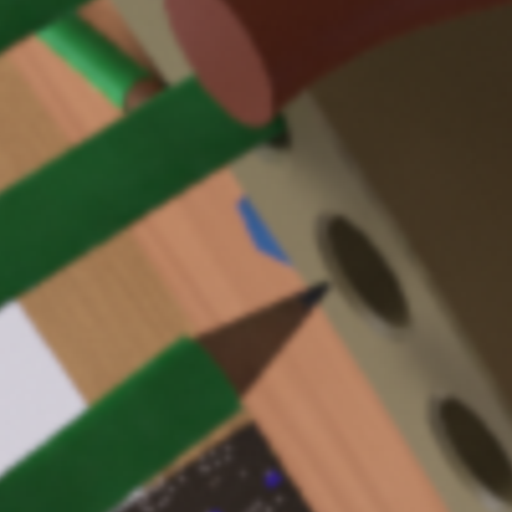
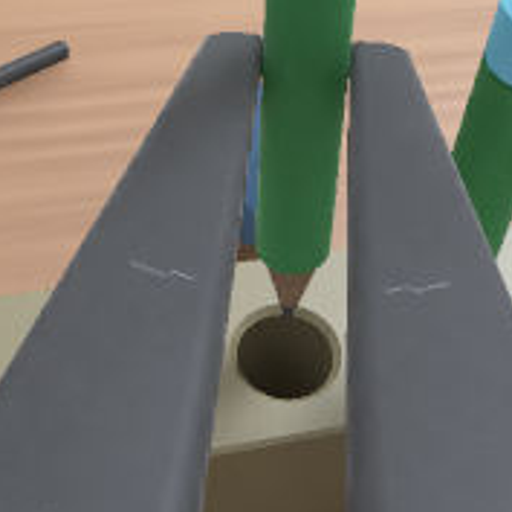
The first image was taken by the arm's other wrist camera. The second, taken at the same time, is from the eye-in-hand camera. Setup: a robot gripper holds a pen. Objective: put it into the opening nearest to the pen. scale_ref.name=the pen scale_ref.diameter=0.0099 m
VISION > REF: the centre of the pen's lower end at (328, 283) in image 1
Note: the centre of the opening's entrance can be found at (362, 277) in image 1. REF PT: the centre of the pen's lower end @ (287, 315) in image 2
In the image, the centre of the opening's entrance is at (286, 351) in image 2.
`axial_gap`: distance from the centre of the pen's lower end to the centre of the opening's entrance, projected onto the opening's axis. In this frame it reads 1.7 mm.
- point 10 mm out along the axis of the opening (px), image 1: (285, 328)
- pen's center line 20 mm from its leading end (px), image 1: (179, 398)
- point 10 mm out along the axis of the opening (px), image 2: (294, 311)
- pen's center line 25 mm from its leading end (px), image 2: (296, 198)
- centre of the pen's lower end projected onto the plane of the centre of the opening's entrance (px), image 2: (286, 322)
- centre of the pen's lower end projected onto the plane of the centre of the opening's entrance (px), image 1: (341, 275)
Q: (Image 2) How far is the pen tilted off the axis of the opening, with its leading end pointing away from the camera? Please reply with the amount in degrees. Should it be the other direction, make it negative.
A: -1
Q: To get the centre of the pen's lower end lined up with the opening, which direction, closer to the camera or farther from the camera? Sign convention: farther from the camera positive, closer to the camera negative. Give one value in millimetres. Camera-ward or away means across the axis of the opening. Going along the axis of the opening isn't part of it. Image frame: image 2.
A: -5
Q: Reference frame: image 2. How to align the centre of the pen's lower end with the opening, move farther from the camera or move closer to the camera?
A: closer
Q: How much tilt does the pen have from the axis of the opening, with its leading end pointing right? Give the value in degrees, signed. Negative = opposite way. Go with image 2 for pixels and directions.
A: 5
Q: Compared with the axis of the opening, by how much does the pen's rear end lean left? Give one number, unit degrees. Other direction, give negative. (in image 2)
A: 5
